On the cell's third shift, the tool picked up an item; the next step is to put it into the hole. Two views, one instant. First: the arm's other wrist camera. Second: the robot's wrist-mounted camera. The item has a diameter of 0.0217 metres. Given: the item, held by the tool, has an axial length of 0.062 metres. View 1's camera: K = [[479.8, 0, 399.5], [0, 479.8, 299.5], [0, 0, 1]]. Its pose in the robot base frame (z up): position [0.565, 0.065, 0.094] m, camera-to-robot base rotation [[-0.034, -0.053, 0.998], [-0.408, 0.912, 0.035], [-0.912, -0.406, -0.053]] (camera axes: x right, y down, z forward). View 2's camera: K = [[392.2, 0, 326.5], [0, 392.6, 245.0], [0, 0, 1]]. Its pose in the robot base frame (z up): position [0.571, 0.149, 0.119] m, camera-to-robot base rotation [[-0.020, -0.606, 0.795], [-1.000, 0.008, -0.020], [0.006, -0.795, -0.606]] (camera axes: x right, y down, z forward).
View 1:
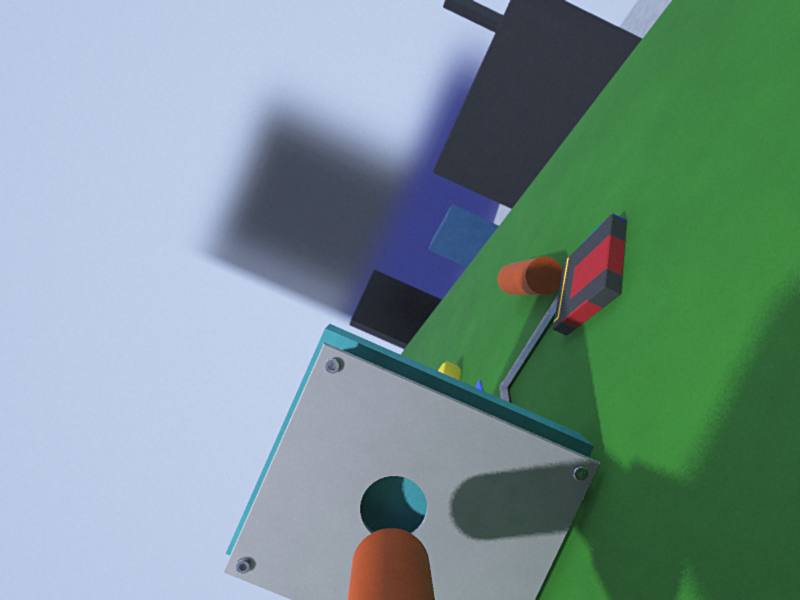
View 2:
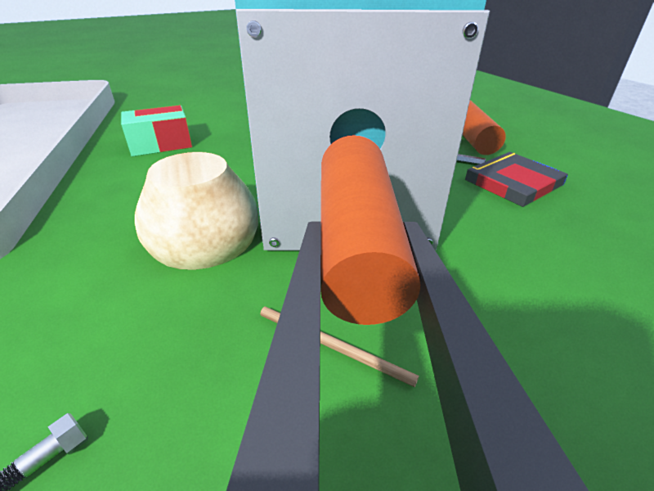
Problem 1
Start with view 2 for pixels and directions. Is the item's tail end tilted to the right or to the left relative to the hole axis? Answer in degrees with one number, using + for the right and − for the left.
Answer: 0
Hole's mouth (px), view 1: (393,508)
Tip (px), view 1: (390,566)
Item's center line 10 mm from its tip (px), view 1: (391,589)
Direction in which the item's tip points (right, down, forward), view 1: [-0.03, -0.06, 1.00]
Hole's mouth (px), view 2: (357,136)
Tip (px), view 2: (352,165)
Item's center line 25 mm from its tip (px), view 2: (358,203)
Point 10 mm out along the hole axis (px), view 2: (359,147)
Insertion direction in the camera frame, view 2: [-0.01, -0.61, 0.80]
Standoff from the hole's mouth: 25 mm
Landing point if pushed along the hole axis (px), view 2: (348,137)
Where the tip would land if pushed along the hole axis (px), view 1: (390,518)
